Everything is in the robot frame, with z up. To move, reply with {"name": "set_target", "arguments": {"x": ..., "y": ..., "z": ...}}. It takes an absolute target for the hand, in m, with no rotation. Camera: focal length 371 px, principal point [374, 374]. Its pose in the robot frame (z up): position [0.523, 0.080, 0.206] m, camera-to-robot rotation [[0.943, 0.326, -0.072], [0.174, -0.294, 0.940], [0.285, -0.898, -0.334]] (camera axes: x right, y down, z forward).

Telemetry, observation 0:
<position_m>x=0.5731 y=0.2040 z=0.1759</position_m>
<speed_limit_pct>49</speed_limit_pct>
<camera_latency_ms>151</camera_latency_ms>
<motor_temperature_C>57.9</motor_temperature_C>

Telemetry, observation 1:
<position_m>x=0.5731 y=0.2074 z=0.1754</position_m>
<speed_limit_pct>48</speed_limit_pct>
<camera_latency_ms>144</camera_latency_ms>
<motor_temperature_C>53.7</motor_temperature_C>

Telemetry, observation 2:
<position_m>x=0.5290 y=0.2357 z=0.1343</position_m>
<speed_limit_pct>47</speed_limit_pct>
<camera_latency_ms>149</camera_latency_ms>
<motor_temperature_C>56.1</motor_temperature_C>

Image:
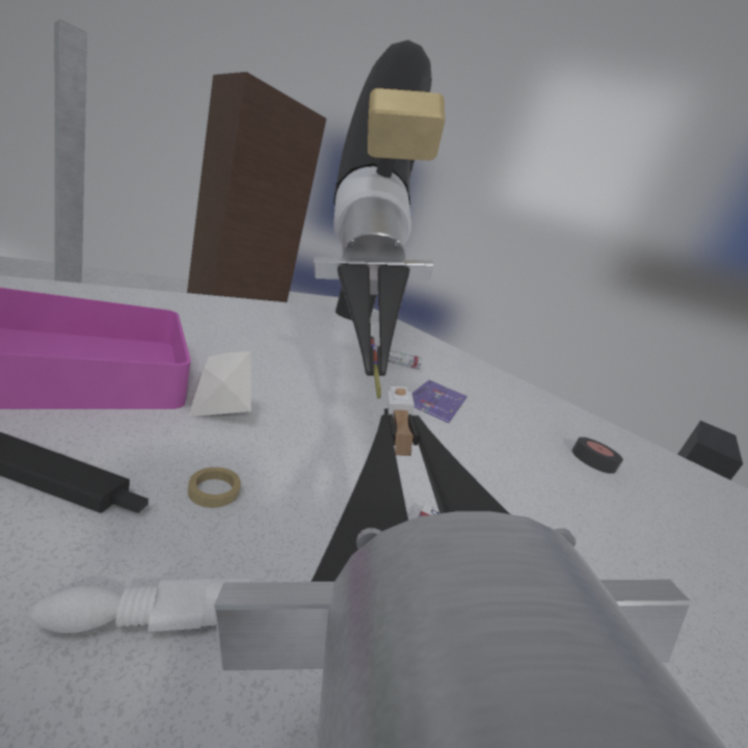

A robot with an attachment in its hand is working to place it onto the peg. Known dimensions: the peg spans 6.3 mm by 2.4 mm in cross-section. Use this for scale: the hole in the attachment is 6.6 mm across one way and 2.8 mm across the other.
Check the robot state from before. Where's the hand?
x=0.5290 y=0.2357 z=0.1343
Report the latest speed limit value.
47%
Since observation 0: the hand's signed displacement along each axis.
x=-0.0441 y=0.0317 z=-0.0416
